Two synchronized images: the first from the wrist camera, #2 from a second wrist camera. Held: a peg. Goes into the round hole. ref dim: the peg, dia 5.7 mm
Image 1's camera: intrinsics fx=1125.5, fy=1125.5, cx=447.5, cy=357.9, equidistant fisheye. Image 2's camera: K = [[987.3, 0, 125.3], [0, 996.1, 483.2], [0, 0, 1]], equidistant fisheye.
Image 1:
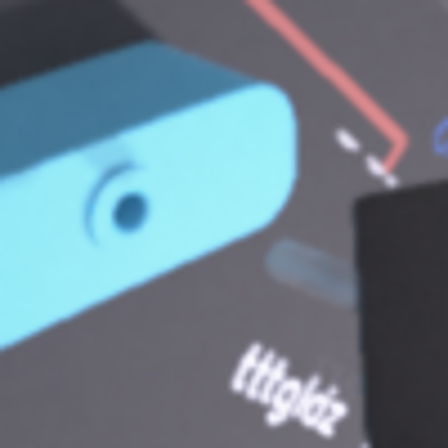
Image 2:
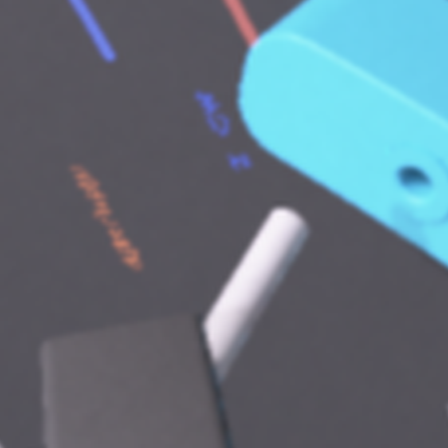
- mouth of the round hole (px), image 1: (130, 212)
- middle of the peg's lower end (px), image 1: (283, 260)
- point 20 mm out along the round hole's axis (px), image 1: (212, 259)
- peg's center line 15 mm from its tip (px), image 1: (345, 284)
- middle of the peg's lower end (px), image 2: (290, 223)
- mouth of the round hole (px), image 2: (414, 184)
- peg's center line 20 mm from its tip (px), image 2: (223, 334)
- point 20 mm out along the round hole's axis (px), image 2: (354, 257)
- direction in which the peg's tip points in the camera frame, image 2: [0.51, -0.83, 0.21]
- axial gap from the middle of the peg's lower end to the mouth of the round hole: 24 mm
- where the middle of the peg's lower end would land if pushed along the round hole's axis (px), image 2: (367, 140)
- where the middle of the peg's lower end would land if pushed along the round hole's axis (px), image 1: (184, 206)
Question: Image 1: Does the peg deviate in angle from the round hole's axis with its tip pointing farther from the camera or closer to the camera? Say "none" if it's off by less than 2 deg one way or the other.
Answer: farther
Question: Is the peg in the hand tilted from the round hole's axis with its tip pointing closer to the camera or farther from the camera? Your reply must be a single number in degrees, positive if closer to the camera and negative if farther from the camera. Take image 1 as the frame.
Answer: -13.4
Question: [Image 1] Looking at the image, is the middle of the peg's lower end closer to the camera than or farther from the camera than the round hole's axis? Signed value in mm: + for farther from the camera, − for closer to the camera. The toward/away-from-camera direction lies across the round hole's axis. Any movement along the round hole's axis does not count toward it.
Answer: 9
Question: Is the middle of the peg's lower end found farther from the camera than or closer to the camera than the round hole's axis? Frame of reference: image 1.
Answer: farther
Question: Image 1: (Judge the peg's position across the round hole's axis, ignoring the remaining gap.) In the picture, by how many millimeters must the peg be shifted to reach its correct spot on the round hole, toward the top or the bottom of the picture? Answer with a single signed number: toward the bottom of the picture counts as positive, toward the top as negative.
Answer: +5 mm
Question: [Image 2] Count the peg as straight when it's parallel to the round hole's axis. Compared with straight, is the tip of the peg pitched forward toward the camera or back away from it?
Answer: The tip is pitched forward toward the camera.
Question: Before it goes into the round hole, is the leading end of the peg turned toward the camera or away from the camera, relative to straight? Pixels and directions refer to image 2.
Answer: toward
